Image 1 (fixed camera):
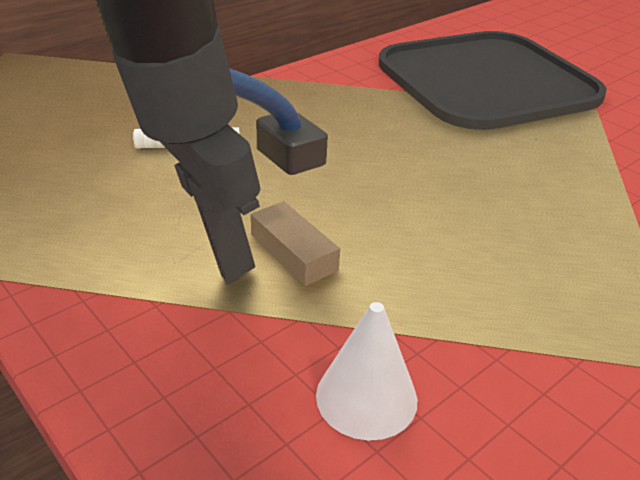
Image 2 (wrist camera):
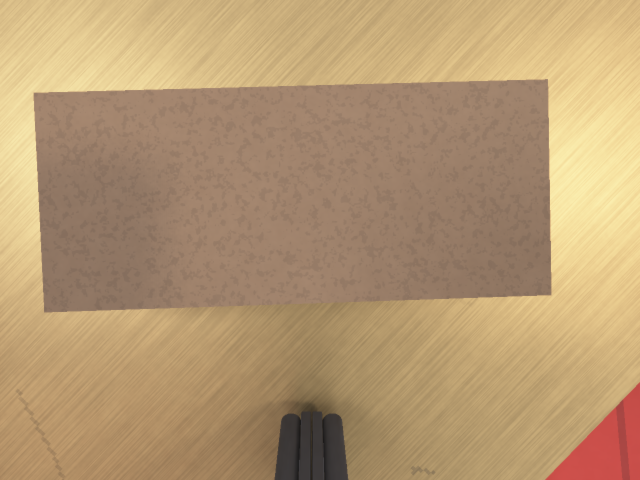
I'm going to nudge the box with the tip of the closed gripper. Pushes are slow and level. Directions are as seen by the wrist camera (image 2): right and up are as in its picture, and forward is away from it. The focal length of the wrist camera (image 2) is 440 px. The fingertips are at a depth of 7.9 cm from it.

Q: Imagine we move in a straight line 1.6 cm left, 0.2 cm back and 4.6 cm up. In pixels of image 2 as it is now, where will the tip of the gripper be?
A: (220, 210)

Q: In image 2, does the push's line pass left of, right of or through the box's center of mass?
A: Left of it

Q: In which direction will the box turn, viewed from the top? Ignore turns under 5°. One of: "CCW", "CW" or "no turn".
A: CW
